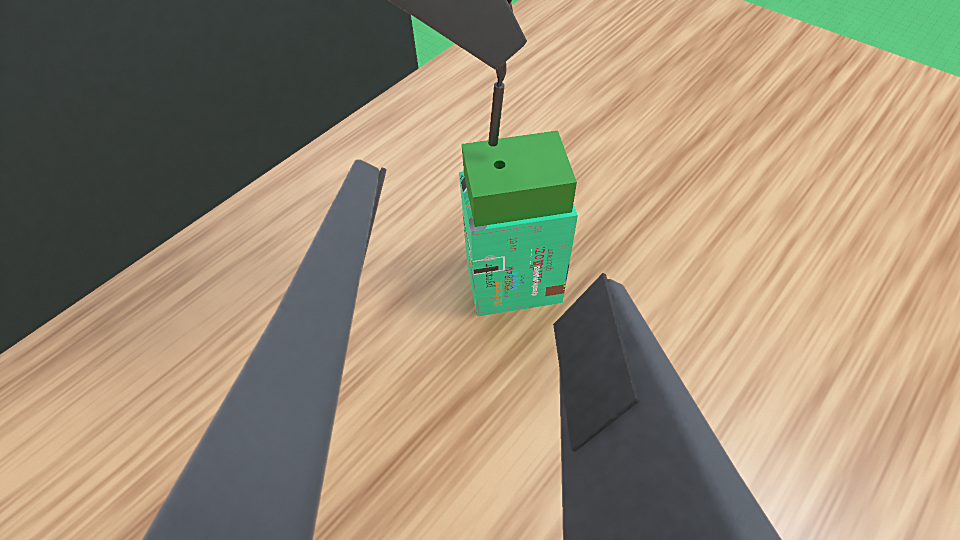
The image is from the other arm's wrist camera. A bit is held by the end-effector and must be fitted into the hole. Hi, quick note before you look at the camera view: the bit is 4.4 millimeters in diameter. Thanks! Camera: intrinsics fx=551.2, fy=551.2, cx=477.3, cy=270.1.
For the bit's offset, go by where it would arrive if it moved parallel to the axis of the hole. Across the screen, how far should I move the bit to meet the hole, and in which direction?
3 mm to the right
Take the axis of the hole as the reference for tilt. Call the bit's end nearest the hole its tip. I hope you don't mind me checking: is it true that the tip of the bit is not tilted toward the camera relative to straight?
No
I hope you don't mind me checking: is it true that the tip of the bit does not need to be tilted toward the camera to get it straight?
Yes
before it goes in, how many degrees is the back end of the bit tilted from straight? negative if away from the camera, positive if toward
-3°
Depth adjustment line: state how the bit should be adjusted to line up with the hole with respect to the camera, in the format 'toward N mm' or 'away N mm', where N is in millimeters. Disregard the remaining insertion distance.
toward 4 mm
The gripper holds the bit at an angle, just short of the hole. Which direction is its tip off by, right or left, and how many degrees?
Left, 6 degrees
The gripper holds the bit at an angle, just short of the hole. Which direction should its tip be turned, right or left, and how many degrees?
Right, 6 degrees
